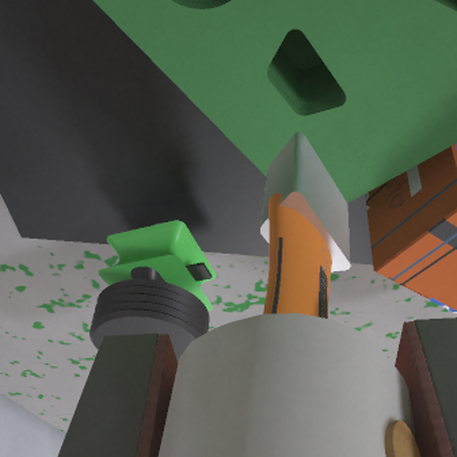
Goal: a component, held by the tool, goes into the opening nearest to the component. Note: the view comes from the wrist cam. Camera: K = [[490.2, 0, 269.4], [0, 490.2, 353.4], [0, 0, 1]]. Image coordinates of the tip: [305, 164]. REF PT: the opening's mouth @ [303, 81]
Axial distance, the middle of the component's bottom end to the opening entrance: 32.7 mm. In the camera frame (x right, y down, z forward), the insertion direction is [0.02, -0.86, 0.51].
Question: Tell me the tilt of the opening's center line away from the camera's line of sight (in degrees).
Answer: 30
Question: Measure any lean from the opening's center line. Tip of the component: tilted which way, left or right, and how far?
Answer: 2° to the right
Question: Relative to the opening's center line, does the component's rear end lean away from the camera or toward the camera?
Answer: toward
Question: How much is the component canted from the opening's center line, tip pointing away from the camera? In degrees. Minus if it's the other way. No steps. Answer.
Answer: 5
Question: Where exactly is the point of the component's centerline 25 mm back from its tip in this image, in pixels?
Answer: [301, 242]
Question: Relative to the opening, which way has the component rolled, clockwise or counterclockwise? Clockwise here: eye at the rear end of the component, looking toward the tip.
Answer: clockwise
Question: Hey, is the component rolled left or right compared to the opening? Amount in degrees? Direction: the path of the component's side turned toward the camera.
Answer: 5 deg right
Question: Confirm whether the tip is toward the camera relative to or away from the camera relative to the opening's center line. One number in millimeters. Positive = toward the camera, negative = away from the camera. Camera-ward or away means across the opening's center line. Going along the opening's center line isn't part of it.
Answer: 1.0
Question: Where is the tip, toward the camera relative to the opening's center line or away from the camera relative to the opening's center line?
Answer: toward
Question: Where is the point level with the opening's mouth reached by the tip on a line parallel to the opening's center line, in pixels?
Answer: [302, 77]
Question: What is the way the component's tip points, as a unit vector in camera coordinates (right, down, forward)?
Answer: [0.07, -0.81, 0.59]
